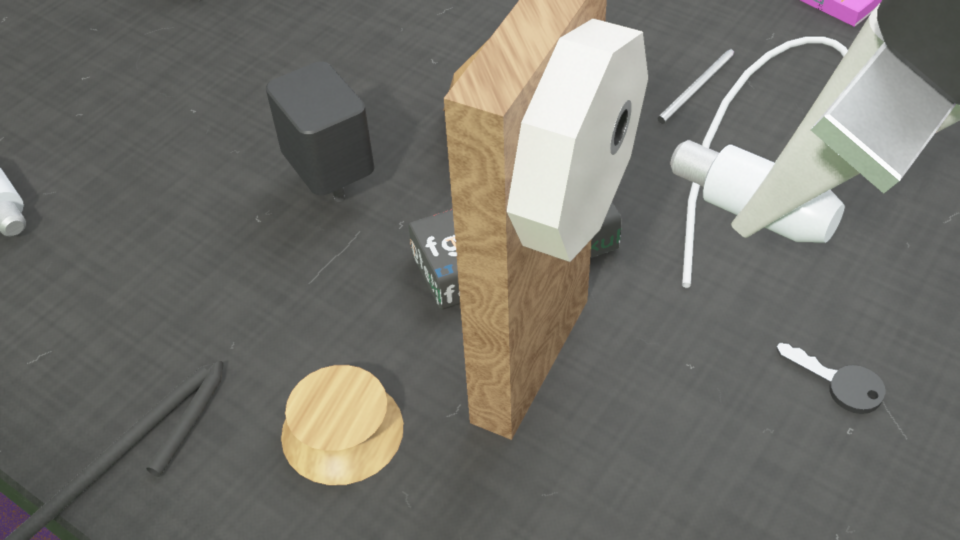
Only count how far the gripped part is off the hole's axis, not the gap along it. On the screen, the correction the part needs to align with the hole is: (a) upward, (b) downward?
(a) upward

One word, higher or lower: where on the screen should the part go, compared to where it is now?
higher

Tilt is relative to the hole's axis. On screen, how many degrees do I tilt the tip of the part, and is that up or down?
6.3°, down

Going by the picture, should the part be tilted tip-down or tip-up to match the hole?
tip-down

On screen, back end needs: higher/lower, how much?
Higher, 6.3°

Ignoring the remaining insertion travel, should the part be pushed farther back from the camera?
No.

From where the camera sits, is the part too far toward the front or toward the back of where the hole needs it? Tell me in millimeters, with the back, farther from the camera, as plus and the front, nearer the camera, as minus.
+4.3 mm

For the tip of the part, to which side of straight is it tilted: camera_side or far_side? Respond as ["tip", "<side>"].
["tip", "far_side"]

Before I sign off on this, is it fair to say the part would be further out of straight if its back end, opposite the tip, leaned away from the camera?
No

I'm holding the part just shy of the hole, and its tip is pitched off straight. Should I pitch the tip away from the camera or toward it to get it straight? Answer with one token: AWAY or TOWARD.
TOWARD
